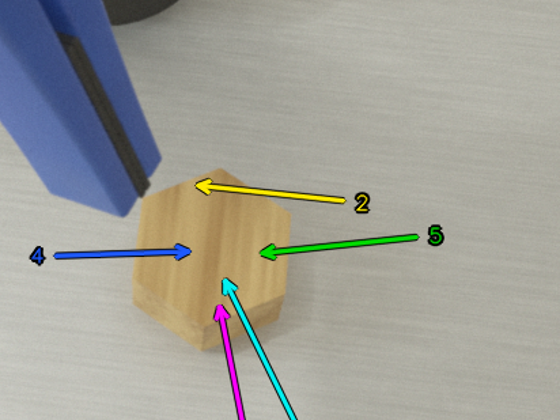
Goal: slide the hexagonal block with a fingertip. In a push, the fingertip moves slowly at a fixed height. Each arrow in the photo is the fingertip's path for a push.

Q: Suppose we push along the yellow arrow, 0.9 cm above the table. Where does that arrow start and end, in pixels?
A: From (343, 200) to (198, 185)

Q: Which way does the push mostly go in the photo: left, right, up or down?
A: left

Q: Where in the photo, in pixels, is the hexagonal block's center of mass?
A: (210, 259)

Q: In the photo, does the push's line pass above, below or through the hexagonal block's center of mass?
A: Above it

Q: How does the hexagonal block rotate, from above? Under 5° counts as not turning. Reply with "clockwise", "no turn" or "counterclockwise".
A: counterclockwise
